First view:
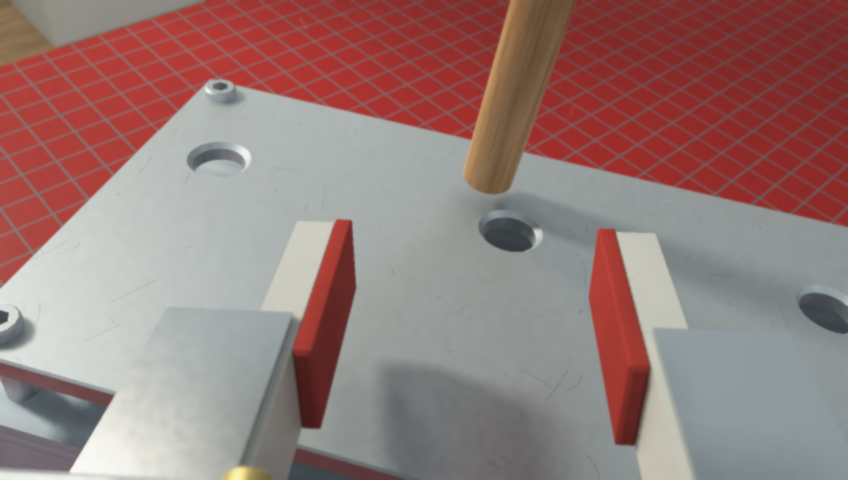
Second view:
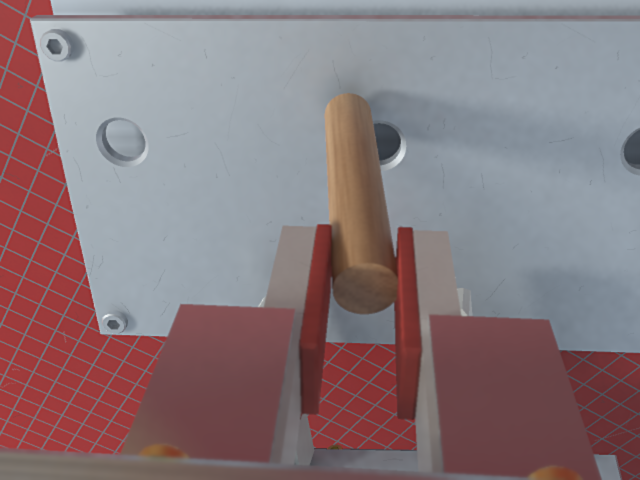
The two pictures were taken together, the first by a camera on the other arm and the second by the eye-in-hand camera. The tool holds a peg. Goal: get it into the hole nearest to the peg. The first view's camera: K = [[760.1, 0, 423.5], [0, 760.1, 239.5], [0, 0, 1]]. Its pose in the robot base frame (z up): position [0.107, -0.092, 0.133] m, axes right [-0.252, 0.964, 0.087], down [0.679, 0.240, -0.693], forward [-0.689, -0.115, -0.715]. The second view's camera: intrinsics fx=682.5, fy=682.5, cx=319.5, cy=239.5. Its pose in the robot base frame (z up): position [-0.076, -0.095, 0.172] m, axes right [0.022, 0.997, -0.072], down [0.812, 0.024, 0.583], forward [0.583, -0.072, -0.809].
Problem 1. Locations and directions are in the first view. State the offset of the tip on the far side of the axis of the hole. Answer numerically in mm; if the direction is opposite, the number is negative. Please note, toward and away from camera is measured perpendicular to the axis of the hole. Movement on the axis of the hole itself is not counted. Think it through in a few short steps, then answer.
The first view: tip at (487, 176), hole at (510, 230)
The second view: tip at (347, 114), hole at (378, 146)
Let g be the gap along the axis, d the offset away from the first view's camera, and s the offset to the right in the first view
s ≈ -6.7 mm
In the first view it looks 9.6 mm out along the axis: 0.78 g + 0.62 d + 0.02 s = 9.6
In the second view it looks -7.0 mm out along the axis: 0.38 g - 0.92 d - 0.01 s = -7.0
Solving: g = 4.8 mm, d = 9.7 mm
Answer: +9.7
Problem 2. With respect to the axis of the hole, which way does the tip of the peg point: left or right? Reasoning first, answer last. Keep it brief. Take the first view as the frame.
Tip at (487, 176)
30 mm back along its center line: (527, 51)
If it were straight, that would be at (515, 39)
The difference has a component of 14.1 px right
At about 5.73 px/mm, that's 14.1 / 5.73 = 2.5 mm
Its tail end leans asin(2.5 / 30) = 5° that way, so its tip points left
Answer: left
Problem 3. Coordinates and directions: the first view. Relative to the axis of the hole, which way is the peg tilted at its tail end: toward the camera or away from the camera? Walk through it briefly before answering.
If it were straight, the peg would be seen about 55° from end-on
It's seen about 49° from end-on
Its tail end leans 55 - 49 = 6° toward the camera, so its tip points away from the camera
Answer: toward
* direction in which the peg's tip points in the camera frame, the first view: [-0.17, 0.66, 0.74]
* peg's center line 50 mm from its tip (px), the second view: (362, 253)
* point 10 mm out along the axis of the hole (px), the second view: (378, 164)
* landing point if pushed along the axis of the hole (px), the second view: (348, 107)
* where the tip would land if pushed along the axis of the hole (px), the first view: (484, 194)
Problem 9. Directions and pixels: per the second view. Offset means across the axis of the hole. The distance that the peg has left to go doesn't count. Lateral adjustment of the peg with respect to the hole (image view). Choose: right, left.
Right
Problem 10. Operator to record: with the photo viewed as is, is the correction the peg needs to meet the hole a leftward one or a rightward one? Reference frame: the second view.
Rightward
